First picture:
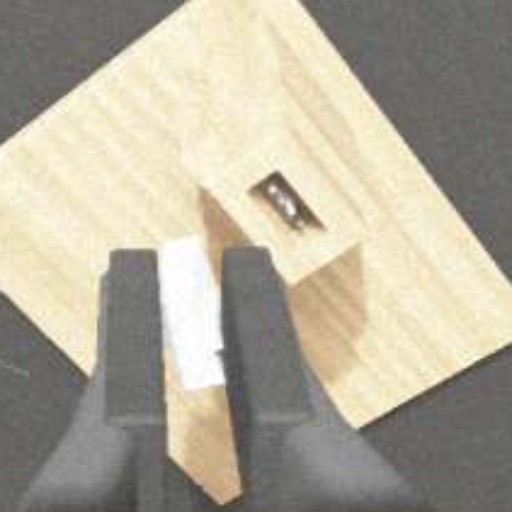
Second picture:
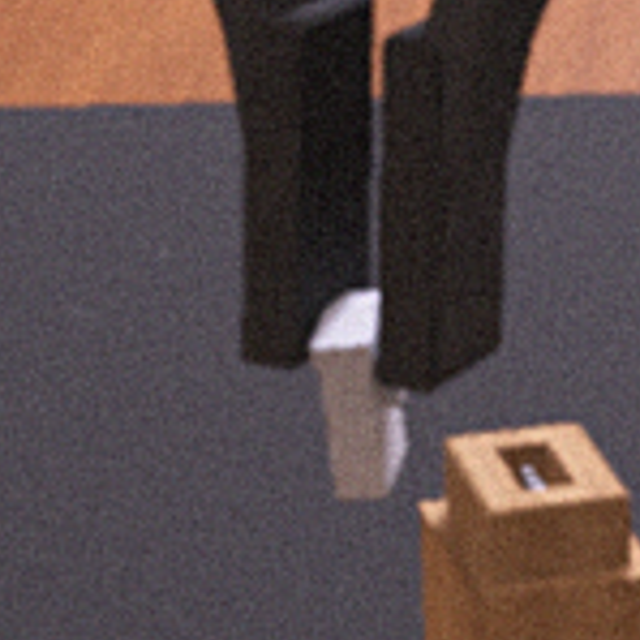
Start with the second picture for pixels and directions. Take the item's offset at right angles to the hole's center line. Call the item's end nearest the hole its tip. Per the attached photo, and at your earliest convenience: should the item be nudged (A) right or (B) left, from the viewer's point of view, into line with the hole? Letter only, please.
A
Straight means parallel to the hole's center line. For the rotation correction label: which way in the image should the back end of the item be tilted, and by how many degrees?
Right, 5°
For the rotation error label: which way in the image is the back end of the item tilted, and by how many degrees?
Left, 5°
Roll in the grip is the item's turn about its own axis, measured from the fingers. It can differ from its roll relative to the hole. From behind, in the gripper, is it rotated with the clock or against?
against
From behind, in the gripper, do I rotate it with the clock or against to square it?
with
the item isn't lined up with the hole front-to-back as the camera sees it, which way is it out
forward, toward the camera
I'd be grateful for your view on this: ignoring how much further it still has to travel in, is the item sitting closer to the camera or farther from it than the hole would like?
closer
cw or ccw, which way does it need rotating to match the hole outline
ccw
